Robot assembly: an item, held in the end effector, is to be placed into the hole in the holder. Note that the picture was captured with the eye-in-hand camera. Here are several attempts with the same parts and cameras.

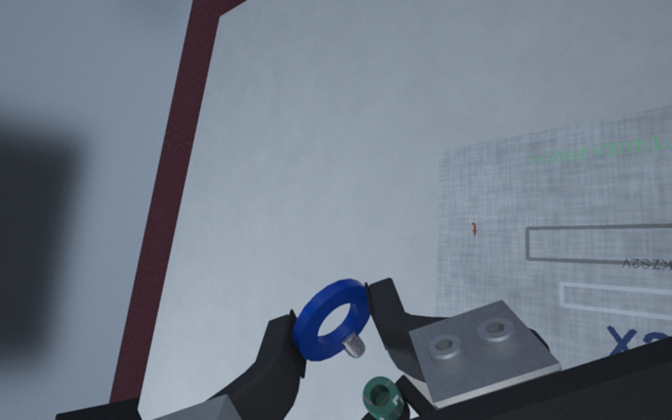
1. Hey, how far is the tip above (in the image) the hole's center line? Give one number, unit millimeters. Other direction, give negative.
6.9

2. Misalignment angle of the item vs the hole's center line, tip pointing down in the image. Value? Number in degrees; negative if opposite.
0

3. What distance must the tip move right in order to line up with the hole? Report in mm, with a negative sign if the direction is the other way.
1.0

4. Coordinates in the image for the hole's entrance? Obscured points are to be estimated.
[379, 395]

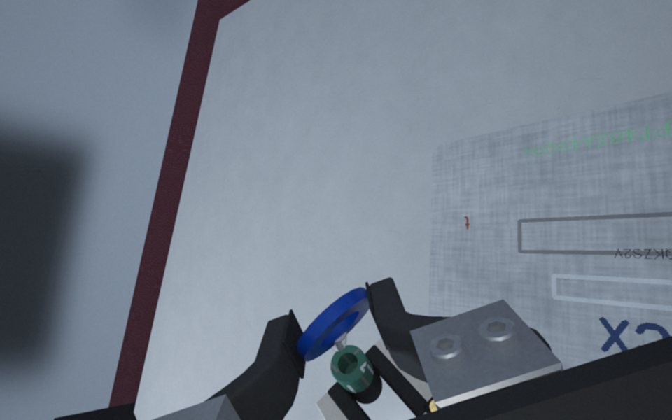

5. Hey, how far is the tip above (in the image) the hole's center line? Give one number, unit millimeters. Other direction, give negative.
2.7

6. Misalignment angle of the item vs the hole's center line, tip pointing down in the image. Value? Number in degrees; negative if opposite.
-11

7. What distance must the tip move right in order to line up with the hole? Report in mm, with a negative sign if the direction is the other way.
0.1

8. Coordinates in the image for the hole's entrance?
[347, 363]

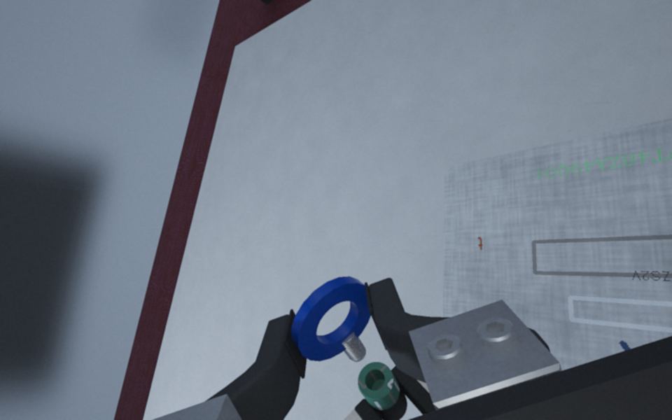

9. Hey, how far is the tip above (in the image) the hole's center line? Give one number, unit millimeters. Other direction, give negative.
0.1

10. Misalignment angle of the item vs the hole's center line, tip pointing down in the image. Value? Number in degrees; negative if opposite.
0

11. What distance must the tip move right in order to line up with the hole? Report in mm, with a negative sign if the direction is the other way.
0.0

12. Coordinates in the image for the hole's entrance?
[374, 379]

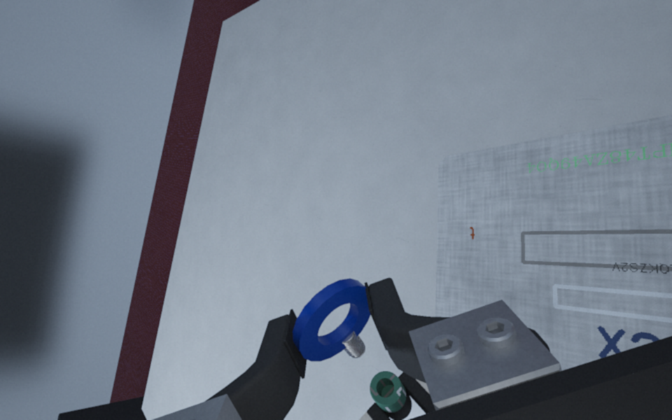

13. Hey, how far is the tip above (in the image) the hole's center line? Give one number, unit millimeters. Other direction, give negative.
0.0

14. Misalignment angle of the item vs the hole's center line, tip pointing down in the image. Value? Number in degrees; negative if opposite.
0

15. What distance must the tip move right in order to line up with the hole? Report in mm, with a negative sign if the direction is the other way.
0.0

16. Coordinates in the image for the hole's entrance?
[385, 387]

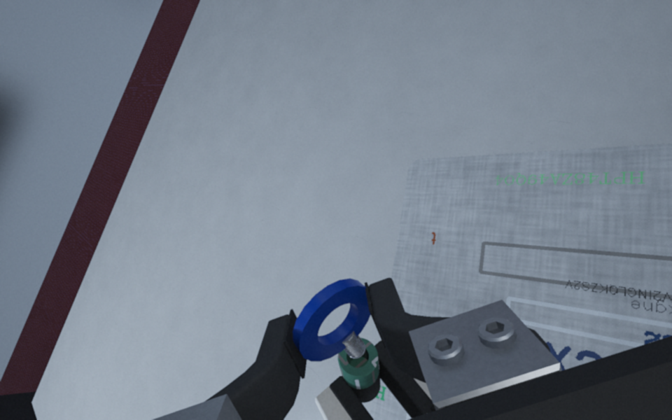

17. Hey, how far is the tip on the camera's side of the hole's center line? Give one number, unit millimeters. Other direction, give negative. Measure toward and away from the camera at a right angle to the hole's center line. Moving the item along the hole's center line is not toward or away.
-1.2

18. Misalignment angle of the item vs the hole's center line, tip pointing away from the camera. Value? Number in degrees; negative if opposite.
0

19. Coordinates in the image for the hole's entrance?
[357, 356]

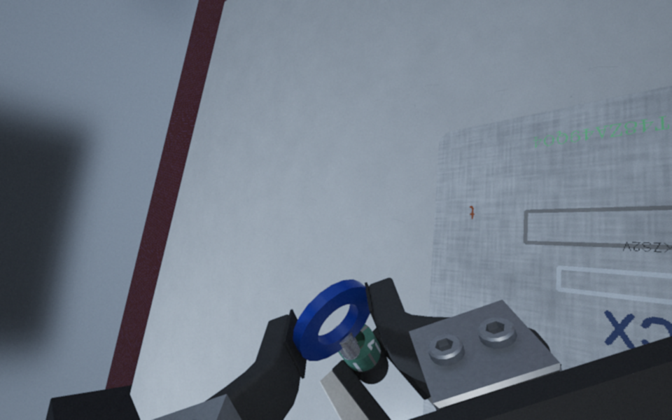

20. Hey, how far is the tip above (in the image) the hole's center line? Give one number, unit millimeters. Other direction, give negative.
-3.5

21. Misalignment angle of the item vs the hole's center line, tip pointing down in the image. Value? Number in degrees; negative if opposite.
1

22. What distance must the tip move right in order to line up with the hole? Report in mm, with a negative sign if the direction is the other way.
1.1

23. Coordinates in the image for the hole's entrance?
[354, 340]

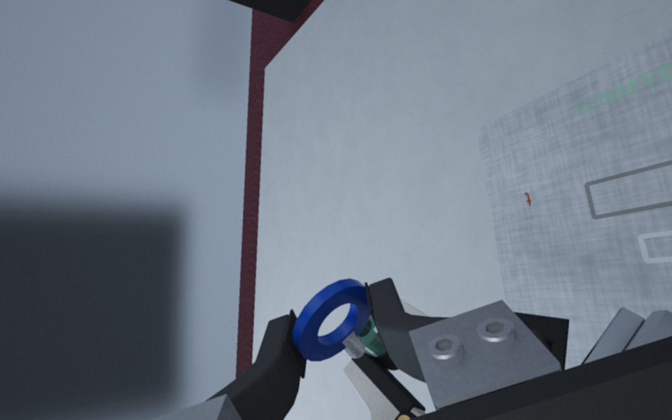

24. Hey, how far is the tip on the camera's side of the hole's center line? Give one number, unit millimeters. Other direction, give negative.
9.8

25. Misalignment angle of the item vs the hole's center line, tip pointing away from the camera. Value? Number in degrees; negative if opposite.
15

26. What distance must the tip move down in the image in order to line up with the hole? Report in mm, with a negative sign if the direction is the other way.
-6.7

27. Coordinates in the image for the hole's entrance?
[363, 327]

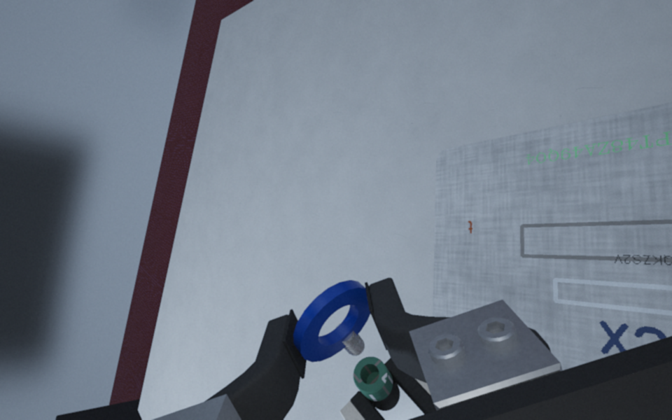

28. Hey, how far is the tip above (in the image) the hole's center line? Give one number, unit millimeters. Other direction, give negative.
0.3

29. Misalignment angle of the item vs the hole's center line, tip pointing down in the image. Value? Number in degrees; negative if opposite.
-3

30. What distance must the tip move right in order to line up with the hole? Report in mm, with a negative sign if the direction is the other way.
-1.9

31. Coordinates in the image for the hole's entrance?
[369, 373]
